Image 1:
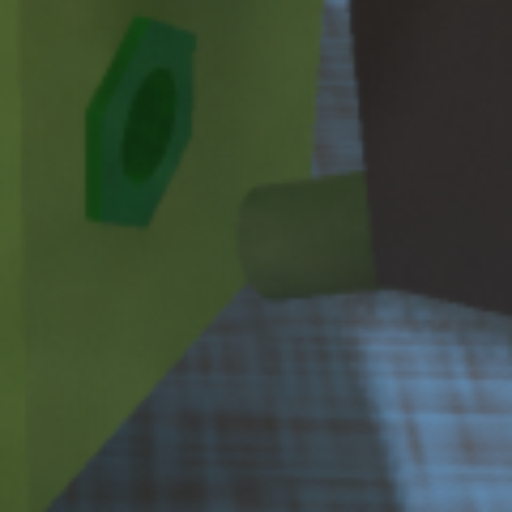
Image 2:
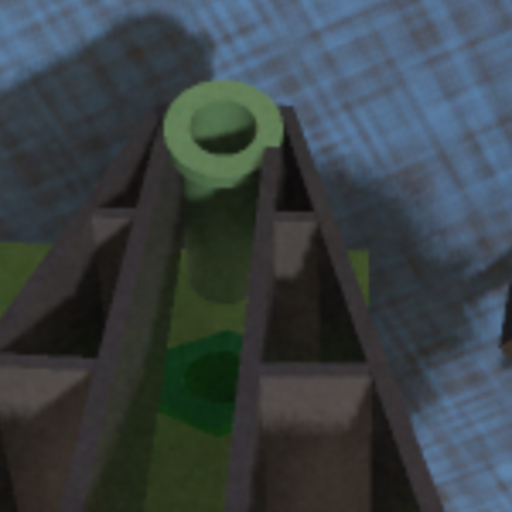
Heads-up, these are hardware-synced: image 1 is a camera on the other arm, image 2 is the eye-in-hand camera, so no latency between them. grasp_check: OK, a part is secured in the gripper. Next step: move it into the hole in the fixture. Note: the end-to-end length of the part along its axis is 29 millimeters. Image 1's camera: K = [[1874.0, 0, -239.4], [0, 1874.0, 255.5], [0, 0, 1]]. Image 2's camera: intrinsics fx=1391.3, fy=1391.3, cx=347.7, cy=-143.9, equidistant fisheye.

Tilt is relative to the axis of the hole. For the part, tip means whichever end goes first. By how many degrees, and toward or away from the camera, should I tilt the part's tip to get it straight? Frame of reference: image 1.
16 degrees, toward the camera.
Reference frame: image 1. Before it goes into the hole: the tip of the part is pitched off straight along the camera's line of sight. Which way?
Away from the lens
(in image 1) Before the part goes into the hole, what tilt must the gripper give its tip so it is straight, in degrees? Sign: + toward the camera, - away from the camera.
+16°
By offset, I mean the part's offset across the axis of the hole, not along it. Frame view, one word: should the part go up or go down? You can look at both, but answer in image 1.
up
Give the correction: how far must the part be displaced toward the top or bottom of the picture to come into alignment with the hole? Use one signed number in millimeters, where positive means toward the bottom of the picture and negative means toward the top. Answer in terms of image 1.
-6.3 mm
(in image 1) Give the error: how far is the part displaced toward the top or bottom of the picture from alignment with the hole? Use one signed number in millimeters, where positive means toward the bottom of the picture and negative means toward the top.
+6.3 mm
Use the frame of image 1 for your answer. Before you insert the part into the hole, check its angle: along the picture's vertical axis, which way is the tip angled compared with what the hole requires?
Down
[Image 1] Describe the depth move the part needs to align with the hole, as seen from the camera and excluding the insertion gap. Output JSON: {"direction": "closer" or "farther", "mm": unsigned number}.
{"direction": "closer", "mm": 3.7}
